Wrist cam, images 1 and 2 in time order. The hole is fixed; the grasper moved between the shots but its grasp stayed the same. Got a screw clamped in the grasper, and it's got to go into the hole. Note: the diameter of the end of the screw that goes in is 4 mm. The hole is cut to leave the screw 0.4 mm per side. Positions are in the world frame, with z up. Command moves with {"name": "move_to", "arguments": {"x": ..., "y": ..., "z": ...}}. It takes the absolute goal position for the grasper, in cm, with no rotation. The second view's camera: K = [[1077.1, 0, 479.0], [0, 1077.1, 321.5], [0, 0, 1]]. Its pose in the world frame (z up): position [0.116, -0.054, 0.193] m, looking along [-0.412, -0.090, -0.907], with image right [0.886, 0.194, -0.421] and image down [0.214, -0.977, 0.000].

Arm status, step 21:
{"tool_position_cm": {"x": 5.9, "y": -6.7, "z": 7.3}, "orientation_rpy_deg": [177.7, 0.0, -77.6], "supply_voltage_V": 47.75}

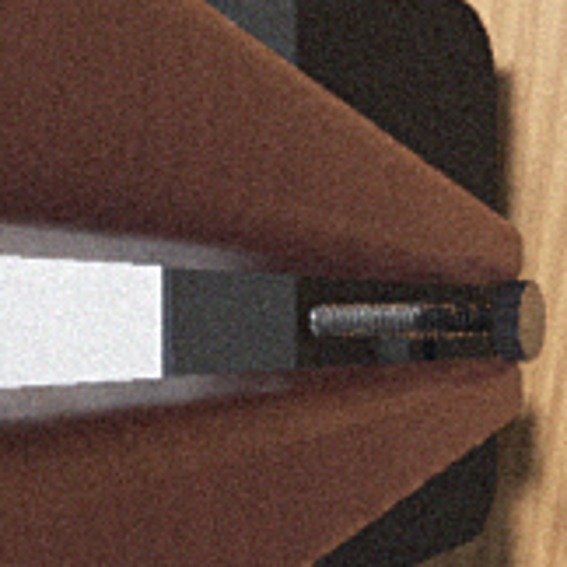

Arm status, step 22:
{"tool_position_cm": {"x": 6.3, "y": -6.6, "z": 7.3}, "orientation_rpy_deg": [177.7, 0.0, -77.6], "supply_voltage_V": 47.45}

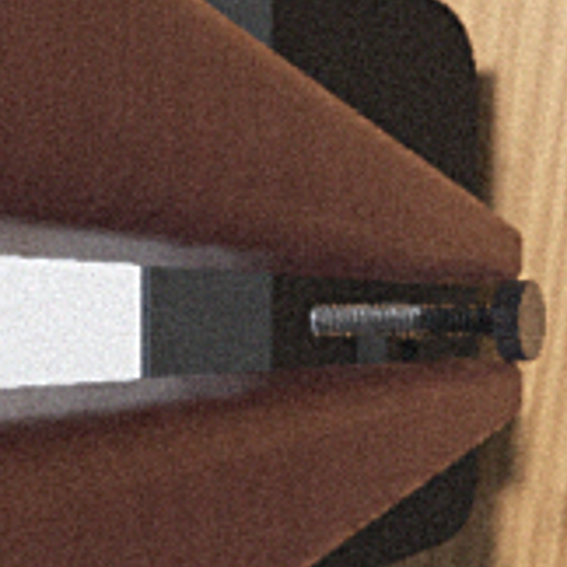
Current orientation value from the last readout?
[177.7, 0.0, -77.6]
